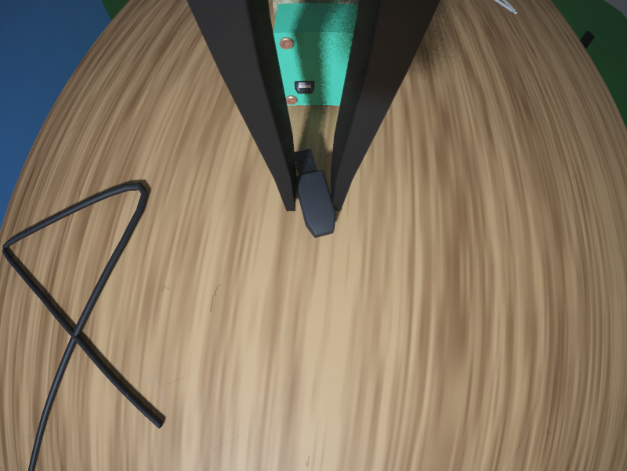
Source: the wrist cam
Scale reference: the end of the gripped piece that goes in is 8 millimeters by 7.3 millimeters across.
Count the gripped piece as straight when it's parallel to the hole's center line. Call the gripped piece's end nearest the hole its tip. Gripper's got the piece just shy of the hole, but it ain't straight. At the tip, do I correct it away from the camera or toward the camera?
Away

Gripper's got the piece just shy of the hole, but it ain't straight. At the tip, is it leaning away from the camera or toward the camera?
Toward

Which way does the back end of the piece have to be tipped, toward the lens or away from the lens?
Toward the lens

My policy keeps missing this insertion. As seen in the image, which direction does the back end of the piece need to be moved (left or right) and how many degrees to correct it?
Left, 14.8 degrees

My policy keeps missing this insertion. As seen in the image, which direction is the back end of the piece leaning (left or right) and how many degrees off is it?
Right, 14.8 degrees
